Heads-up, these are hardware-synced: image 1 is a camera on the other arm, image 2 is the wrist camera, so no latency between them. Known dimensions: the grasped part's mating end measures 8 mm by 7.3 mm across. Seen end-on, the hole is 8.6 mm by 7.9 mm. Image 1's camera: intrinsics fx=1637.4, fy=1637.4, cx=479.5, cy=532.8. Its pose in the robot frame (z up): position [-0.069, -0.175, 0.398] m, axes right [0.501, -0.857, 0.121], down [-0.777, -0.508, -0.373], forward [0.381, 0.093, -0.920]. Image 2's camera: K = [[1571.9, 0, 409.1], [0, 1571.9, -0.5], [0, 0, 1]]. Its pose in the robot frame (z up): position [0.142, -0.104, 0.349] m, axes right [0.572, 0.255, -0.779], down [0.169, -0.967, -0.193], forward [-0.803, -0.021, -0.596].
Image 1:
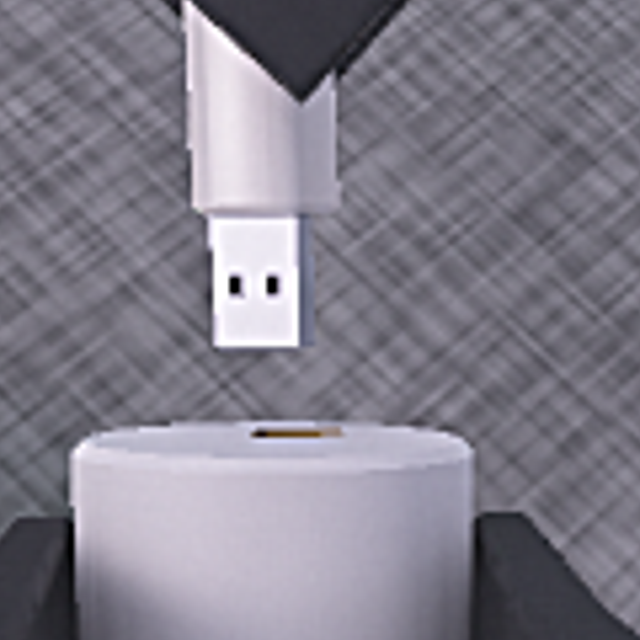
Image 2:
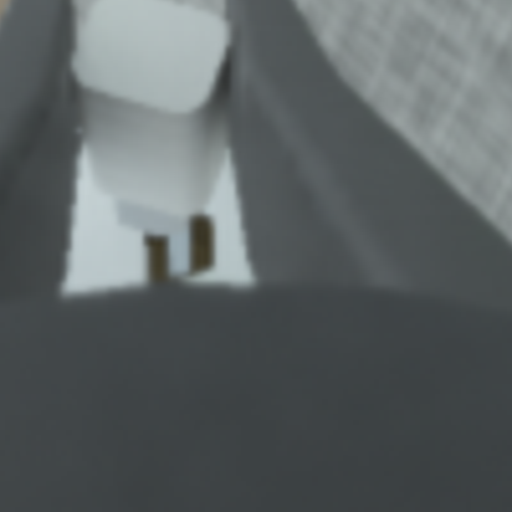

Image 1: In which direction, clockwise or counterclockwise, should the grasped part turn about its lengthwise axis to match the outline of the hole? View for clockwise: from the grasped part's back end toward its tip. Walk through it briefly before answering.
Across its tip, its midline runs from [231, 346] to [313, 346]
Matched to the hole, that would run from [228, 347] to [316, 345]
So it's rolled about 21° clockwise
Answer: Counterclockwise
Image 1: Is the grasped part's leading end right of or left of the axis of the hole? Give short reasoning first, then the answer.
Tip at [272, 346], hole at [298, 432]
Gap along the axis ≈ 8.0 mm
Pushed straight in, it lands at [273, 433]
Its miss has a component of 25.2 px left
Scale that way ≈ 10.78 px/mm
Offset = 25.2 / 10.78 = 2.3 mm
Answer: Left
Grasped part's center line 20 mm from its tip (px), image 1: [264, 123]
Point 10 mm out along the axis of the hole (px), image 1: [297, 324]
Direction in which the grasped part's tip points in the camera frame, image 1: [0.01, 0.98, 0.18]
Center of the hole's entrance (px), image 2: [179, 243]
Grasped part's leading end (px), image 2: [163, 201]
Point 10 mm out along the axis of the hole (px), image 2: [180, 215]
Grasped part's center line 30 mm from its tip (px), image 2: [154, 87]
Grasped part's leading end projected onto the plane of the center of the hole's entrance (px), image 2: [163, 224]
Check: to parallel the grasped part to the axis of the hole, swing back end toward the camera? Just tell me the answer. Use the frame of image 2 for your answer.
Yes
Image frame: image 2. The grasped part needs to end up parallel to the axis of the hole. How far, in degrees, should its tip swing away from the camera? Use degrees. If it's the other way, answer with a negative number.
2
